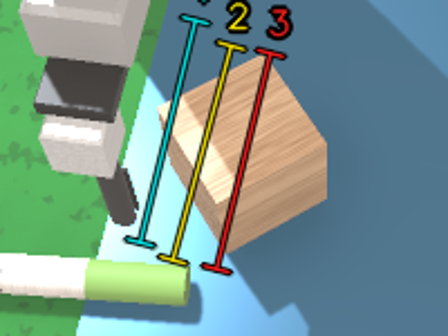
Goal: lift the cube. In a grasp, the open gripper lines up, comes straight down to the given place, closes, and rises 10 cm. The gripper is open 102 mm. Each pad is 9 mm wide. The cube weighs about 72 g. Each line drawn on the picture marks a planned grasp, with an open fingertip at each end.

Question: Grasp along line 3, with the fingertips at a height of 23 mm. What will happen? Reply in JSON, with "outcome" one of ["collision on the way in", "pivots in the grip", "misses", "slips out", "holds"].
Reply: {"outcome": "holds"}
